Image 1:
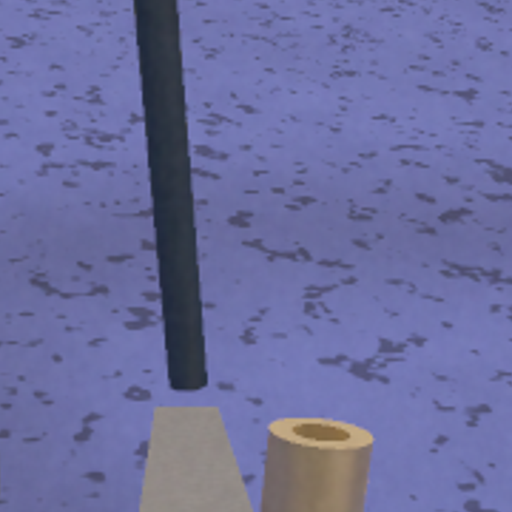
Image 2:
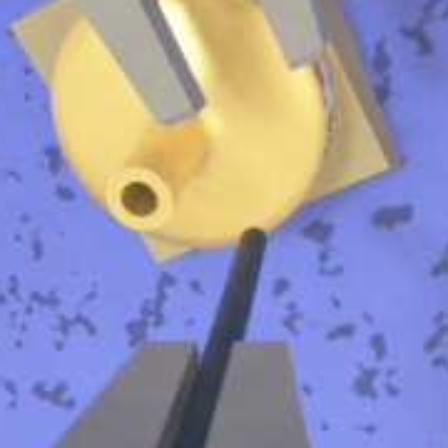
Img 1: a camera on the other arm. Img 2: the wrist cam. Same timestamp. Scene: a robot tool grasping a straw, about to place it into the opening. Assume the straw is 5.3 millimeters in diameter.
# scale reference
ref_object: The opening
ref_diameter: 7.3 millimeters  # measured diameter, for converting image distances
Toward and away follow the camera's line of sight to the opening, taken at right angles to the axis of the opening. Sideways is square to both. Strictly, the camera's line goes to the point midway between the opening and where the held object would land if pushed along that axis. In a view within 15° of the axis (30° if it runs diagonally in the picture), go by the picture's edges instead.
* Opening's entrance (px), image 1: (321, 432)
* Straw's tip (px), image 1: (188, 384)
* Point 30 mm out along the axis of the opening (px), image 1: (351, 186)
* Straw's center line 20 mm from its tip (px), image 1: (175, 239)
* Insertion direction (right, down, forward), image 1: [-0.09, 0.95, 0.30]
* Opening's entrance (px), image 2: (139, 199)
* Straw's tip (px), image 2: (253, 240)
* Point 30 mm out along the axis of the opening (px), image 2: (92, 274)
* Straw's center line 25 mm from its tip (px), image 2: (242, 282)
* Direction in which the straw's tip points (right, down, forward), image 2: [0.00, -0.41, 0.91]
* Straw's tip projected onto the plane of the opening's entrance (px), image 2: (254, 238)
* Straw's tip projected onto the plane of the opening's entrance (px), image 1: (188, 388)
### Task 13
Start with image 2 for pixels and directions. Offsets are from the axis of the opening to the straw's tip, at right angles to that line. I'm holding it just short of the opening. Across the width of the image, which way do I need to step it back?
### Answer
To the left.
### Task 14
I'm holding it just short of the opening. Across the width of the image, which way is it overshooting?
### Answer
To the right.
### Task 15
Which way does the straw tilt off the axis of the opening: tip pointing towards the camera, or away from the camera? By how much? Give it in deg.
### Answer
11.5° away
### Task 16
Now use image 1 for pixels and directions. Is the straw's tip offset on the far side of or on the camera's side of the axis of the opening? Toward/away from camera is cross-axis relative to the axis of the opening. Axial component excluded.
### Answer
Far side
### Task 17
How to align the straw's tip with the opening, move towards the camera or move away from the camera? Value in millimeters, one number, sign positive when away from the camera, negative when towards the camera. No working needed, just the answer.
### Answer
-15
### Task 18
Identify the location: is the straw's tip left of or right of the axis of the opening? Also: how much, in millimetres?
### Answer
18 mm left
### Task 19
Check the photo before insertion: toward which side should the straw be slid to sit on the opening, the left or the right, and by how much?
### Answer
The right, 18 mm
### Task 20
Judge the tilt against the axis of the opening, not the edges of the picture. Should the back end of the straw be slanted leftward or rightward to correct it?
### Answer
It should be slanted rightward.
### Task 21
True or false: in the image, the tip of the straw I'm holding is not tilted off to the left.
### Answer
True
